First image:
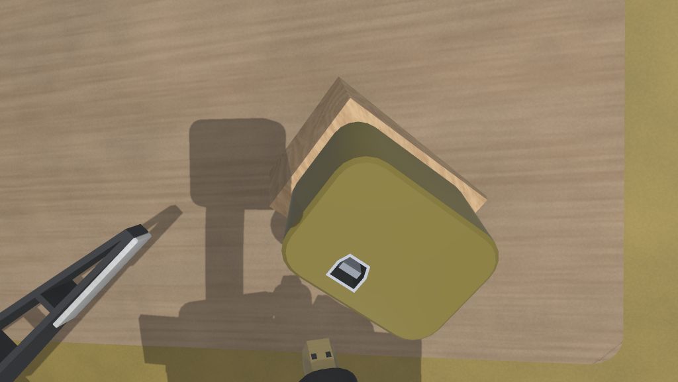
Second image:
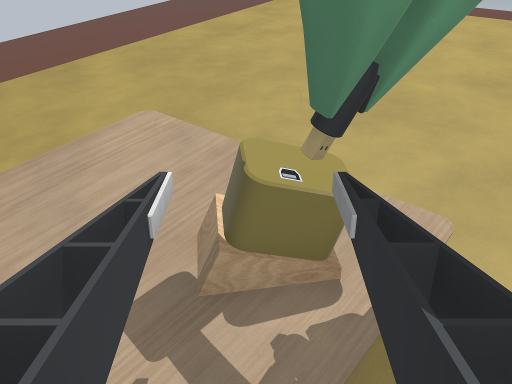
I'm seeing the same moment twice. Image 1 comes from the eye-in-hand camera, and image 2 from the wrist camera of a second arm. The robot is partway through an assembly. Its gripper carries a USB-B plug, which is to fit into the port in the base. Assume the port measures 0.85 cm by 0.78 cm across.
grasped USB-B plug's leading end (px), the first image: (317, 349)
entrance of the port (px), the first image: (350, 272)
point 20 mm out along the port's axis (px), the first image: (353, 315)
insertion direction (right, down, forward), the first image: [-0.02, -0.37, 0.93]
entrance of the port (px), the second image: (289, 174)
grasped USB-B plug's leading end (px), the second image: (310, 154)
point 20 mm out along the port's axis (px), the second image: (304, 134)
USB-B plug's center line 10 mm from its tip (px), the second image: (323, 133)
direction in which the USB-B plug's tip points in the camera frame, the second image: [-0.44, 0.79, 0.43]
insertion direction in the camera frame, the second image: [-0.27, 0.81, 0.52]
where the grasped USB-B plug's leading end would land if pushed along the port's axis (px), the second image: (295, 192)
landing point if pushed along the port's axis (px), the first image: (319, 306)

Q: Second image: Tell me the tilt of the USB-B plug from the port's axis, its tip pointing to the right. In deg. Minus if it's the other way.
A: -10

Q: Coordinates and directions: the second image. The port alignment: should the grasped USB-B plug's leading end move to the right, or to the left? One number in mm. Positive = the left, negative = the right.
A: 5.1

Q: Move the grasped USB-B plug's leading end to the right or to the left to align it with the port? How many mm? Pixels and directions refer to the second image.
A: 5.1 mm left

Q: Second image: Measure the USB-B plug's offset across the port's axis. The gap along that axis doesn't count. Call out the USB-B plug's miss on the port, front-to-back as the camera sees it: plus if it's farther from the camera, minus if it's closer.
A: -13.7 mm

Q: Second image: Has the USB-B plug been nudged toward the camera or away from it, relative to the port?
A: Toward it

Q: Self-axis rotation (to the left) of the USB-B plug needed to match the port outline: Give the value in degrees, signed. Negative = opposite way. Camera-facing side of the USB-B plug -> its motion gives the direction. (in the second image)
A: 37

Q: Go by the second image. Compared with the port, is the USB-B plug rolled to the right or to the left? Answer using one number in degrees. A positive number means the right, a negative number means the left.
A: 37

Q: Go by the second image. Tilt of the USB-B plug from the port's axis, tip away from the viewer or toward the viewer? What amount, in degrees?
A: 6 deg toward

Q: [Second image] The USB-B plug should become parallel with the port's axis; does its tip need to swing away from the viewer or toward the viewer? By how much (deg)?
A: 6 deg away

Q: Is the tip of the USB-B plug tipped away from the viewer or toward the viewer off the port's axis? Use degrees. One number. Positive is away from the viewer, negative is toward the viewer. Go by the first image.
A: -5
